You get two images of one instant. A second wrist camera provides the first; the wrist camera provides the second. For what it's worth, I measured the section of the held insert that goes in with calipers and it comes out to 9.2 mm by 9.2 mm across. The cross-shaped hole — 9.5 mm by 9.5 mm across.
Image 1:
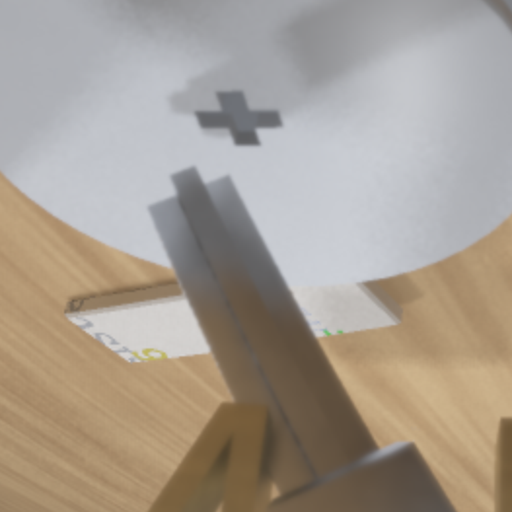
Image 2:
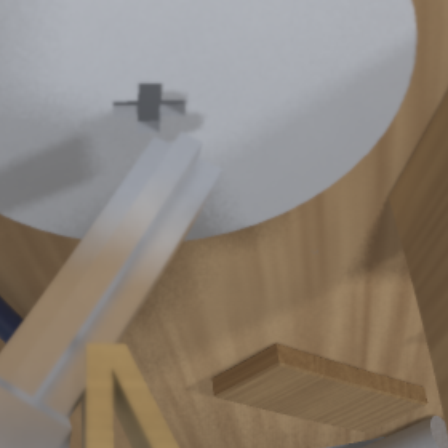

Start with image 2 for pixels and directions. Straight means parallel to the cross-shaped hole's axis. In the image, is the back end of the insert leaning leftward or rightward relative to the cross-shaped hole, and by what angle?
Leftward, 31°
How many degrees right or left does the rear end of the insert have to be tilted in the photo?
31° right.
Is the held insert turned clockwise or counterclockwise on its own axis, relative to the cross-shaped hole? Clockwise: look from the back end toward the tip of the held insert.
Clockwise
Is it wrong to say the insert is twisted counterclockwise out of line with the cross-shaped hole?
Yes
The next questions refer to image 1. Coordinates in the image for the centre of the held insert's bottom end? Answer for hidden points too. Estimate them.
[190, 198]
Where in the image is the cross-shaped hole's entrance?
[238, 119]
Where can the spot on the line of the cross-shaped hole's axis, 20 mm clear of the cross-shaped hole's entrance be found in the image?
[207, 280]
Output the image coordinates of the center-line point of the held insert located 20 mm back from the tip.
[263, 348]
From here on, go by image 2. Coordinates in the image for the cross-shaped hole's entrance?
[149, 108]
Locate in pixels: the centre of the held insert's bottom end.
[186, 159]
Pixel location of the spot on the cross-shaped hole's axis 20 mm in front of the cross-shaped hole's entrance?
[158, 236]
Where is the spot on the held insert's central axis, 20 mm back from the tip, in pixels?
[103, 285]
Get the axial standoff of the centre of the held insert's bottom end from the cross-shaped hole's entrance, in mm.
9.6
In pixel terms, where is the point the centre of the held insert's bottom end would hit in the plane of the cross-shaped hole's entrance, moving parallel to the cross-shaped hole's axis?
[180, 102]
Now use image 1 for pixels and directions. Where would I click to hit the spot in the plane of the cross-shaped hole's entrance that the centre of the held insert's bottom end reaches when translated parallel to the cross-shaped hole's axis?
[206, 126]
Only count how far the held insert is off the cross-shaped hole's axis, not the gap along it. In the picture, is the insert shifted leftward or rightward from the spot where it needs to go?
It's shifted leftward.
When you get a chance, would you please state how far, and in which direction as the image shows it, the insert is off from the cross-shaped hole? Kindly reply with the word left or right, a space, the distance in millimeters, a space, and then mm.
left 3.3 mm
